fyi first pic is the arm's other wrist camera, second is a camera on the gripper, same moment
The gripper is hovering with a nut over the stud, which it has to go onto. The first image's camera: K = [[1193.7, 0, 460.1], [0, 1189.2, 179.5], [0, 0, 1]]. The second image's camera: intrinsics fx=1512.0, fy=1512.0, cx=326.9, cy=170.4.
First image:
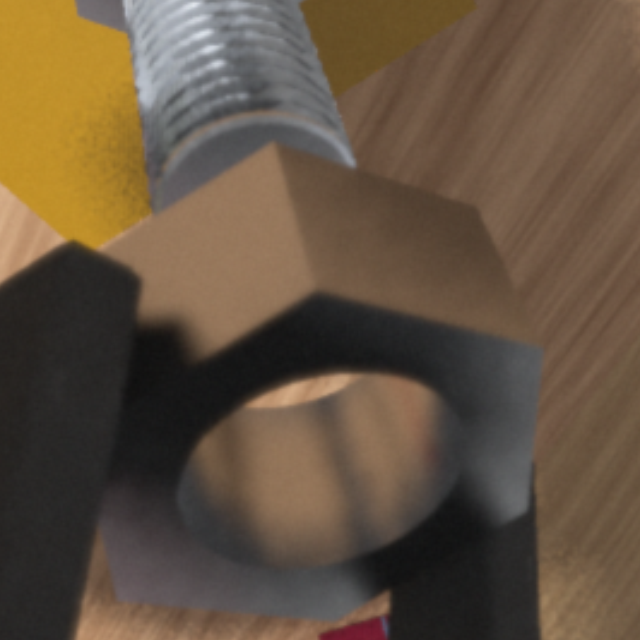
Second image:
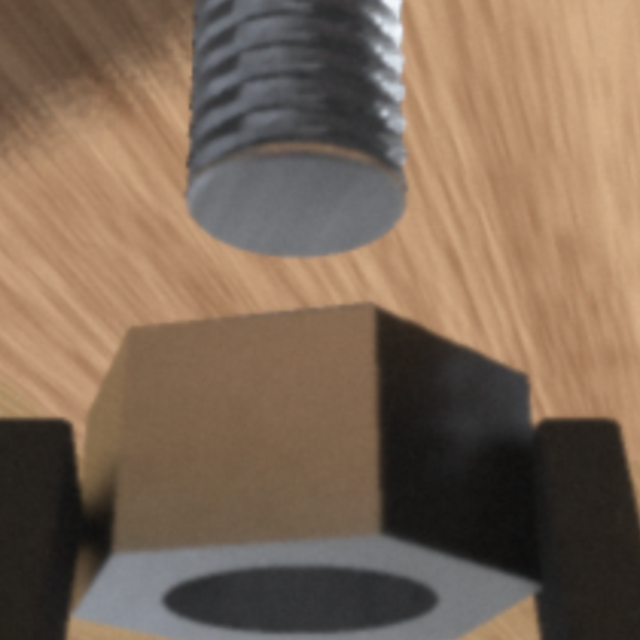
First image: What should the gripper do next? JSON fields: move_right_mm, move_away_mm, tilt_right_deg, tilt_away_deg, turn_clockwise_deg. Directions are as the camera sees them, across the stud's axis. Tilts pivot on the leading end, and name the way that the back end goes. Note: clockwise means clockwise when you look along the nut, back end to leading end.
{"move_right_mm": 0.1, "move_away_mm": 0.4, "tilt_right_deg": 0, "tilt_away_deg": 0, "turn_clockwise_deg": 0}
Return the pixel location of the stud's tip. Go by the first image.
(260, 202)
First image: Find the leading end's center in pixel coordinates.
(287, 319)
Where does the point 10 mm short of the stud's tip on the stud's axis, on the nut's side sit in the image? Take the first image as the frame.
(282, 289)
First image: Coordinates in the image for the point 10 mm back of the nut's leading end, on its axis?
(314, 430)
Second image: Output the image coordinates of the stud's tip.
(296, 210)
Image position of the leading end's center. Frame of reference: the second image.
(301, 391)
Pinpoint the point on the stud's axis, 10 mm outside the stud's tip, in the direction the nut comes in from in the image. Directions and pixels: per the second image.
(295, 344)
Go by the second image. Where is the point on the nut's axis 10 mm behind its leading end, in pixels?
(301, 543)
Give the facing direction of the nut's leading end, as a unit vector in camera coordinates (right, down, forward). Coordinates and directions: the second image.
[-0.01, -0.87, 0.50]
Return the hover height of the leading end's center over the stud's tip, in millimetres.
13.3 mm
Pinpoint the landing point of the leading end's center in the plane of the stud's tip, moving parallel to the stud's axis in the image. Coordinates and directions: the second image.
(302, 211)
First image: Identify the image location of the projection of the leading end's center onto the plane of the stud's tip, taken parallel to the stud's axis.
(257, 199)
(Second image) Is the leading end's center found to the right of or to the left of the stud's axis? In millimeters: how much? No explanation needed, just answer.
right, 0.4 mm
